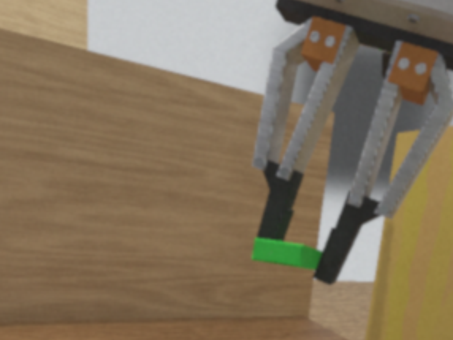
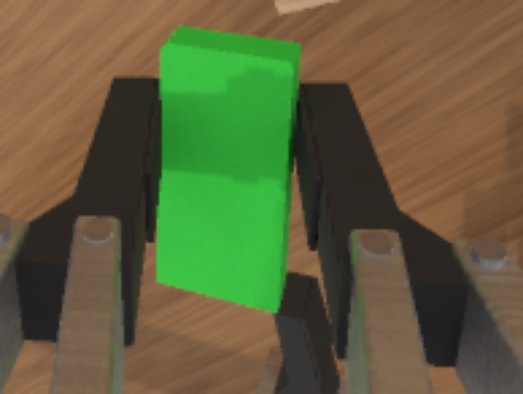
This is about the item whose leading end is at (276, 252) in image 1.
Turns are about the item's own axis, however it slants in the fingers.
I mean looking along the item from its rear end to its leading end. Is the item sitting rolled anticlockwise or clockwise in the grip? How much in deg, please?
14° clockwise

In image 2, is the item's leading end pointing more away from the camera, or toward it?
away
